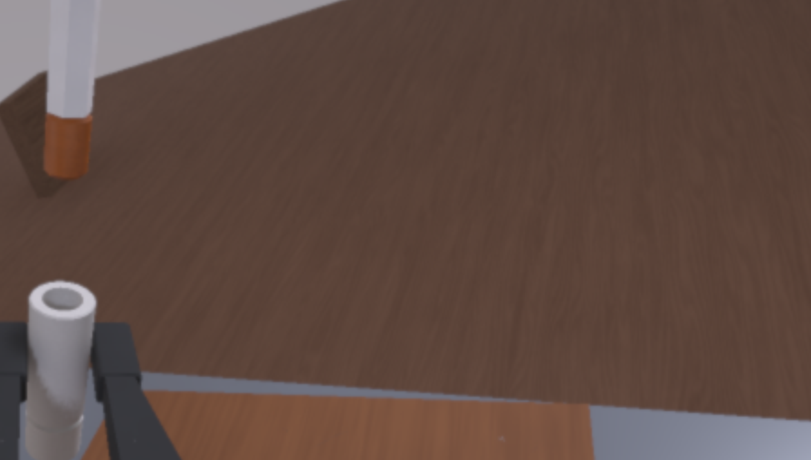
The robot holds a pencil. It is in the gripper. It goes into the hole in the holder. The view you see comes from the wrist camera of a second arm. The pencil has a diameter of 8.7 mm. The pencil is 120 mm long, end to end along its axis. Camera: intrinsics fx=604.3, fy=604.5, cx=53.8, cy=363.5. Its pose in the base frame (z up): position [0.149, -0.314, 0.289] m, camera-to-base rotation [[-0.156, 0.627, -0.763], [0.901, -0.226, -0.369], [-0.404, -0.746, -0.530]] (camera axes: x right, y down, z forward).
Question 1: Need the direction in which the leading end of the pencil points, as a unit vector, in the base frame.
[0.00, -0.45, -0.89]
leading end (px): (65, 173)
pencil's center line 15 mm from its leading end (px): (70, 93)
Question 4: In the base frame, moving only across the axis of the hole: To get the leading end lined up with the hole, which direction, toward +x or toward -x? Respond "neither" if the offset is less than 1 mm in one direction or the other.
+x
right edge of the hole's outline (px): (83, 300)
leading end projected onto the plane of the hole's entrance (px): (58, 285)
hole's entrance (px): (62, 298)
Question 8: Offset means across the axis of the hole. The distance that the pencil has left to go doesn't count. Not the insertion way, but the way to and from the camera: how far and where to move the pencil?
5.5 mm closer to the camera
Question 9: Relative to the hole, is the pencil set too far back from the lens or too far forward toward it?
Too far back from the lens, 5.5 mm.
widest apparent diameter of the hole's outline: 42 px
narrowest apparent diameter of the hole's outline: 23 px
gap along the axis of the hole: 26.1 mm
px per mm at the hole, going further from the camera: 2.5
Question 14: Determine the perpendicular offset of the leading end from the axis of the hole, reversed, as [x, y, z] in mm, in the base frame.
[5.3, 1.5, -0.8]
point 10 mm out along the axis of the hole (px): (65, 258)
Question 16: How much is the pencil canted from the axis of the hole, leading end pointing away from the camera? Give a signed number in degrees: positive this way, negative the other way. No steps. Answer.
0.0
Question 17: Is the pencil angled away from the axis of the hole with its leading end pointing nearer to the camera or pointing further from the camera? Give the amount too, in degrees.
0.0°
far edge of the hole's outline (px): (63, 287)
